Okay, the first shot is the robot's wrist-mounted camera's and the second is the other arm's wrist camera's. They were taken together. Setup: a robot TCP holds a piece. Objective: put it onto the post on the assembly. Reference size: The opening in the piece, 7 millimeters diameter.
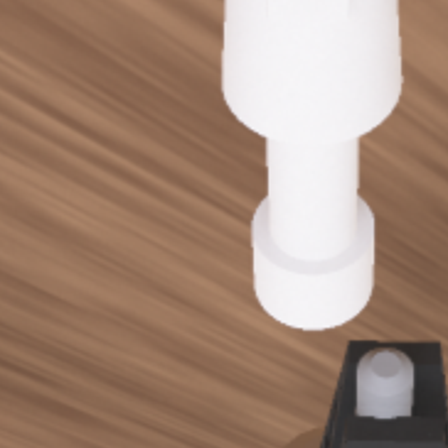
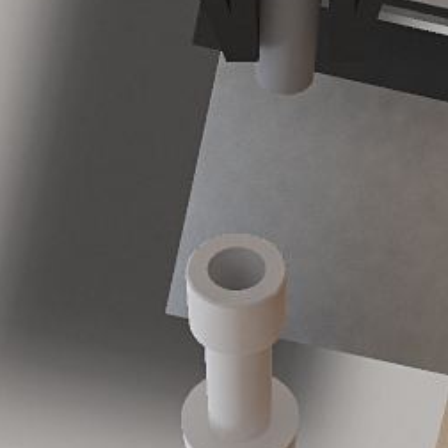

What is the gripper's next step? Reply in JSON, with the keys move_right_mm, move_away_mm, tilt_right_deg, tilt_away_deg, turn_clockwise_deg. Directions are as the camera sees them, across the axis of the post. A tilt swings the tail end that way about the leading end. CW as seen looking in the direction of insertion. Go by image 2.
{"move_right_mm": 3.9, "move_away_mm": 8.0, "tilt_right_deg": -3, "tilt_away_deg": 0, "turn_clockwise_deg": 0}
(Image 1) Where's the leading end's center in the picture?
[313, 282]
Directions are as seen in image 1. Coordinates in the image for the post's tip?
[385, 364]
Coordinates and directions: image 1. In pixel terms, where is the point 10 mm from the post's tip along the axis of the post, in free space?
[388, 316]
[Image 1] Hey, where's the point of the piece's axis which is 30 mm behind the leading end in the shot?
[312, 81]
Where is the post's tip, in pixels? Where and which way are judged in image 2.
[283, 86]
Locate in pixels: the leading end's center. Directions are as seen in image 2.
[236, 268]
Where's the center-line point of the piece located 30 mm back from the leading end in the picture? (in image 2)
[240, 414]
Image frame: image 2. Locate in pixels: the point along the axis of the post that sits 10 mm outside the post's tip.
[277, 151]
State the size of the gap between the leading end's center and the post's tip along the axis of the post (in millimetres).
22.1 mm
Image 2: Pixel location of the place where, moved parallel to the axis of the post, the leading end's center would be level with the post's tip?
[244, 130]
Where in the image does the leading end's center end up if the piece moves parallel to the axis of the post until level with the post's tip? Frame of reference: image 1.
[315, 393]
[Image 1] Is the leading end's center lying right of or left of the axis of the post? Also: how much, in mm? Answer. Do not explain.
left, 8.0 mm
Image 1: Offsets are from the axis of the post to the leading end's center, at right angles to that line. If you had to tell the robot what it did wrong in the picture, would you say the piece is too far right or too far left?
I'd say it's too far left.
